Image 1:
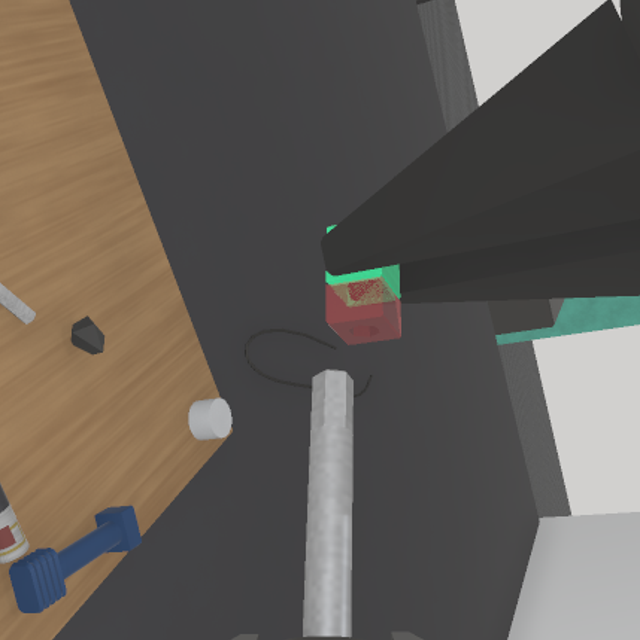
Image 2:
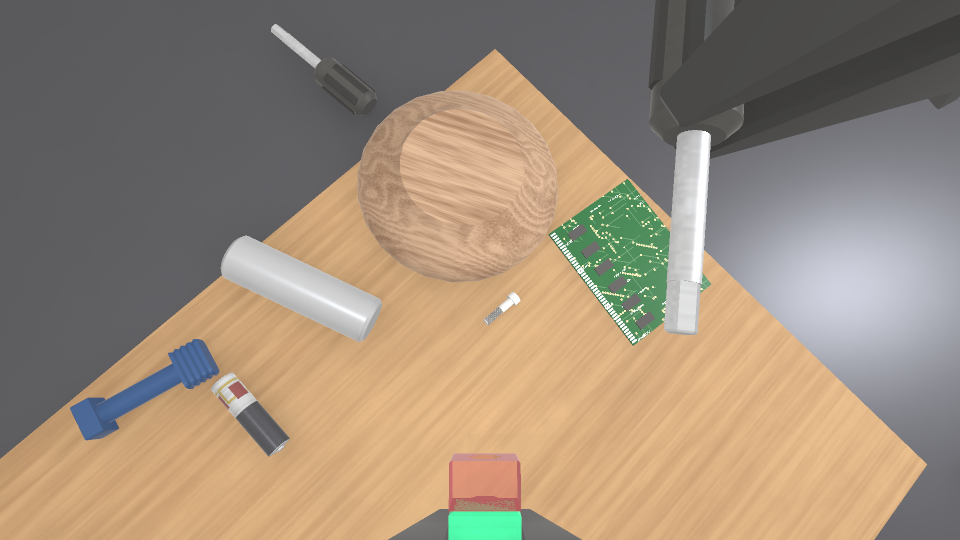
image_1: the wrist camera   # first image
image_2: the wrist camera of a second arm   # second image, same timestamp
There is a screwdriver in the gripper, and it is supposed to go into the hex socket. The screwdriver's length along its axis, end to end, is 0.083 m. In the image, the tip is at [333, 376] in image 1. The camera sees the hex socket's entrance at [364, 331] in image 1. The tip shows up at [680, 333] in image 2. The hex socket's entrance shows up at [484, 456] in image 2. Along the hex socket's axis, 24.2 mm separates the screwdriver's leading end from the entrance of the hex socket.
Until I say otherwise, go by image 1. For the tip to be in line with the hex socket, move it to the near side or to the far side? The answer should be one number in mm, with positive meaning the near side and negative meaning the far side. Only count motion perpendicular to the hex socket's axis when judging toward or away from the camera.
-38.8

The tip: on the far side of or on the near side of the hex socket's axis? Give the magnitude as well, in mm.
near side, 38.8 mm

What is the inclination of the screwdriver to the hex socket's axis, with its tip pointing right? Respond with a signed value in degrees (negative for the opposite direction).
1

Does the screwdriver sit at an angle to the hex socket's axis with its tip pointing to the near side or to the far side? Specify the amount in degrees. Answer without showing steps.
far side, 7 degrees

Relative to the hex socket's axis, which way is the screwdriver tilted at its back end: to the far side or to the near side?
near side

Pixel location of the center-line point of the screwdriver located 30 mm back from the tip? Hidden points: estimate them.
[328, 562]

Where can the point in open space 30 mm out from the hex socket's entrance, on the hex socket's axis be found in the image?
[366, 468]

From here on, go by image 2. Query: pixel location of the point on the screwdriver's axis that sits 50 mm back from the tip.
[696, 98]

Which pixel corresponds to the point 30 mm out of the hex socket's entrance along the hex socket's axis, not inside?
[484, 308]

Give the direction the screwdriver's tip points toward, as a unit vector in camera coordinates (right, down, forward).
[-0.13, 0.98, -0.17]

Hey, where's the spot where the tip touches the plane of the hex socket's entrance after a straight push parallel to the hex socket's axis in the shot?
[689, 461]

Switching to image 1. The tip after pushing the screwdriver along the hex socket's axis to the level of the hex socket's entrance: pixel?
[333, 245]
